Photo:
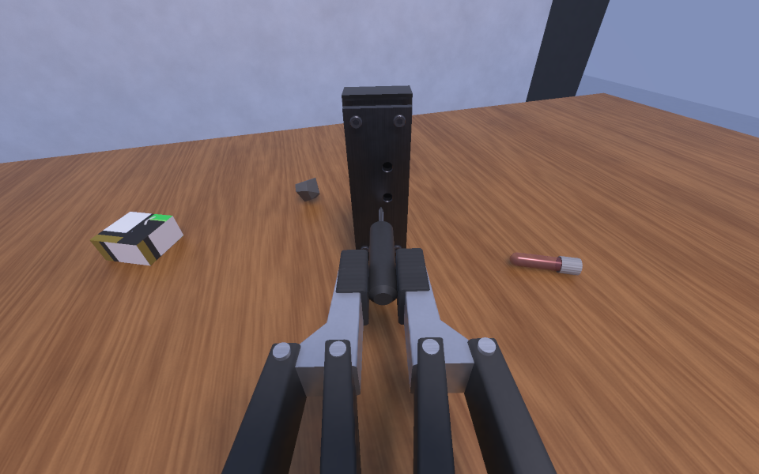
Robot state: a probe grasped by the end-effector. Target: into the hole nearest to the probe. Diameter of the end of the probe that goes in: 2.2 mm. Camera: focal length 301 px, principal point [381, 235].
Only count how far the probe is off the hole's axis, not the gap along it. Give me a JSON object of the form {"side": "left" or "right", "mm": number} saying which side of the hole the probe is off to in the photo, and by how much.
{"side": "left", "mm": 3.7}
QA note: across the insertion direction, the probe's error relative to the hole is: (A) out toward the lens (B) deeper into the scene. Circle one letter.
B
